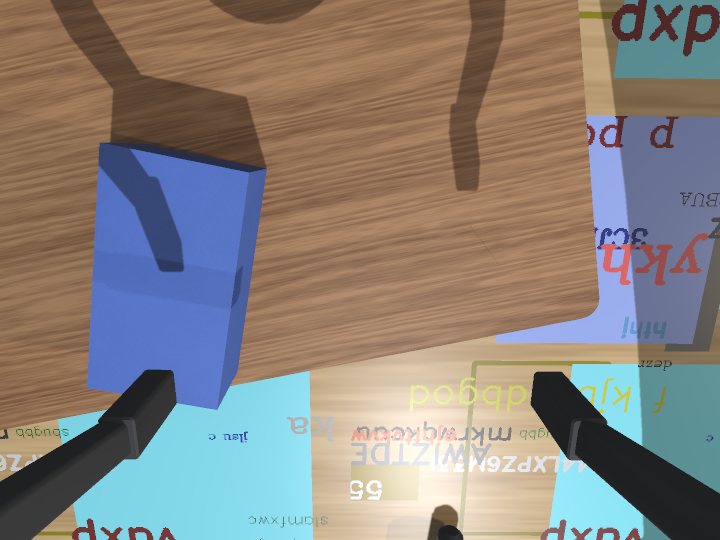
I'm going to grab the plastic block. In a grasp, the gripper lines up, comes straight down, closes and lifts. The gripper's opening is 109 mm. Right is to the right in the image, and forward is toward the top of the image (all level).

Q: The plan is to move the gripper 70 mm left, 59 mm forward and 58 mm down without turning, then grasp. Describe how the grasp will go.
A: It's held firmly, and lifts cleanly.

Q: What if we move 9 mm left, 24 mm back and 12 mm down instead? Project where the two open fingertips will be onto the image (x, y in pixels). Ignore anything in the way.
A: (170, 432) and (487, 433)
